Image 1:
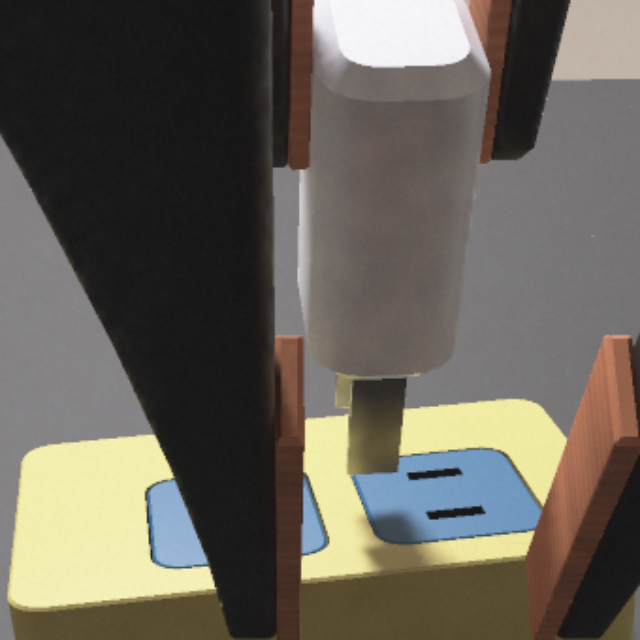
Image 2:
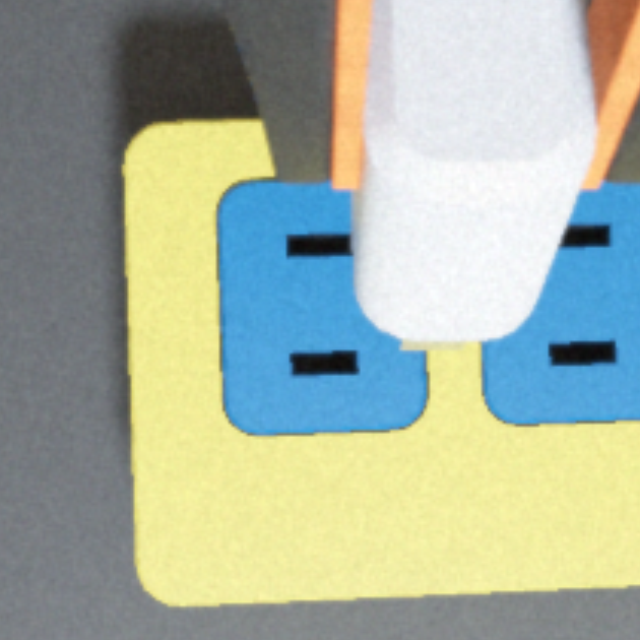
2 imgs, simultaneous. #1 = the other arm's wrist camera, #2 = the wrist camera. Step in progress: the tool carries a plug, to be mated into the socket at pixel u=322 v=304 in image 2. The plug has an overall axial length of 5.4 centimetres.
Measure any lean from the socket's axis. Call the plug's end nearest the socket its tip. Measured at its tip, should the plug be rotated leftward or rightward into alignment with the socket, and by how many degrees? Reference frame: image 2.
Leftward, 2°

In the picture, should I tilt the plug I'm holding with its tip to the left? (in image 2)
Yes

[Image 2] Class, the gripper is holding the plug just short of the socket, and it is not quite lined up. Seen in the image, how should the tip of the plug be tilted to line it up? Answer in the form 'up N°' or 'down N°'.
up 19°

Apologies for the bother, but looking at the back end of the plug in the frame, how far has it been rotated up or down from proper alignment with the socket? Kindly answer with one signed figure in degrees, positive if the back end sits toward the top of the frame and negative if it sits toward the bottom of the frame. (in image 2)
+19°

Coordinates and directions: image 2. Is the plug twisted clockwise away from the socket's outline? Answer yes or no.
Yes

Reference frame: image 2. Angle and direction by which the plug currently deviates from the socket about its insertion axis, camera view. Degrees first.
3° clockwise

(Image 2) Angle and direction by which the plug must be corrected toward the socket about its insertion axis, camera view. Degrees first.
3° counterclockwise

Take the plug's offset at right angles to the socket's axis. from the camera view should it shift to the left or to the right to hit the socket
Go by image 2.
to the left

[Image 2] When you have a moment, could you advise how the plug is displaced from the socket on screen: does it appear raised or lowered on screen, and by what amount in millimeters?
Raised, 2 mm
